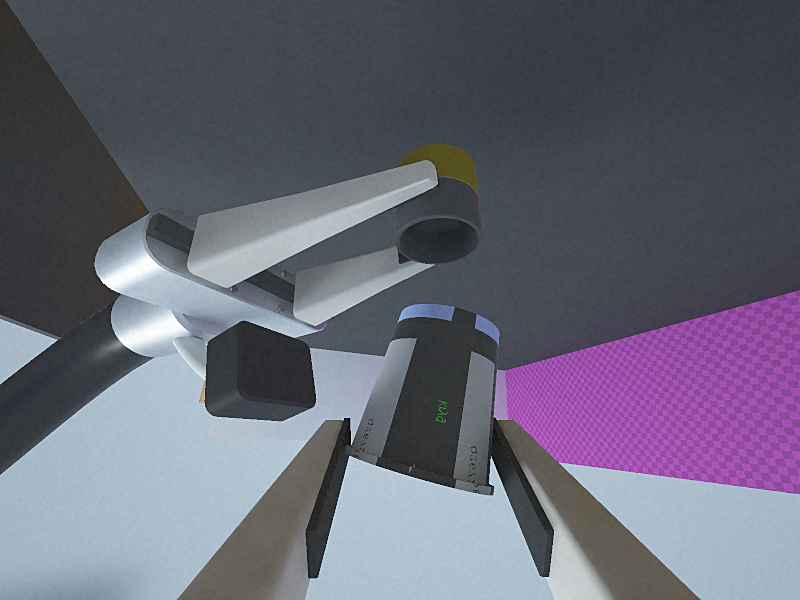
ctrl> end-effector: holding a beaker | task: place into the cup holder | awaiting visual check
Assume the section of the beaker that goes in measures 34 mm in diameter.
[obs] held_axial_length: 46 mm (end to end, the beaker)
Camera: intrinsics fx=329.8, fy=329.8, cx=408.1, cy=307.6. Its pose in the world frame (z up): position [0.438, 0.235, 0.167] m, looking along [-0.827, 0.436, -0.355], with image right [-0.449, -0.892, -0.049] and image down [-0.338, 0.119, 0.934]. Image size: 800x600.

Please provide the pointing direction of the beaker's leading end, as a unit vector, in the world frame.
[-0.12, -0.17, -0.98]
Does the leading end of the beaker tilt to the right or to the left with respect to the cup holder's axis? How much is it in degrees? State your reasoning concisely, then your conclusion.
Leading end at (448, 326)
30 mm back along its center line: (429, 414)
If it were straight, that would be at (453, 417)
The difference has a component of 24.0 px to the left
At about 3.24 px/mm, that's 24.0 / 3.24 = 7.4 mm
Its rear end leans asin(7.4 / 30) = 14° that way, so its leading end points to the right
So: Right, 14 degrees
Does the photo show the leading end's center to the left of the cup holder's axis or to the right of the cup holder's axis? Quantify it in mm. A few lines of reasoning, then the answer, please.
Leading end at (448, 326), cup holder at (438, 243)
Gap along the axis ≈ 47.5 mm
Pushed straight in, it lands at (443, 213)
Its miss has a component of 6.0 px to the right
Scale that way ≈ 2.35 px/mm
Offset = 6.0 / 2.35 = 2.6 mm
So: Right, 2.6 mm
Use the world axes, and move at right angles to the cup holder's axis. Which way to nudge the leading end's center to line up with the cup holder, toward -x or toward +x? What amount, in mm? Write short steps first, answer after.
Move to the right ≈ -2.6 mm, along [-0.34, -0.94, -0.05]
Move further from the camera ≈ 20.7 mm, along [-0.94, 0.34, 0.02]
x: -2.6 × -0.34 + 20.7 × -0.94 = -18.6 mm
So: -x, 18.6 mm
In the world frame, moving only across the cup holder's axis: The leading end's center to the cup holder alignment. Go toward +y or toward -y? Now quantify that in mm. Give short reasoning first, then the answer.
Move to the right ≈ -2.6 mm, along [-0.34, -0.94, -0.05]
Move further from the camera ≈ 20.7 mm, along [-0.94, 0.34, 0.02]
y: -2.6 × -0.94 + 20.7 × 0.34 = 9.5 mm
So: +y, 9.5 mm
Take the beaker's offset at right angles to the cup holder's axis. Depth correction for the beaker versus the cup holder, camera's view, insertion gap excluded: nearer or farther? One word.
farther
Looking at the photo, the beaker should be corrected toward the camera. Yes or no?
No
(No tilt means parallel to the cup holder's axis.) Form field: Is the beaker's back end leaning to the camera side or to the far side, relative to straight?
The back end leans 2° to the camera side.
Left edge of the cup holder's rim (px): (399, 245)
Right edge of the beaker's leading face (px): (498, 336)
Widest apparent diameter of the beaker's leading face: 100 px
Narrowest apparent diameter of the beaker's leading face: 35 px
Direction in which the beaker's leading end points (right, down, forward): [0.25, -0.89, 0.37]
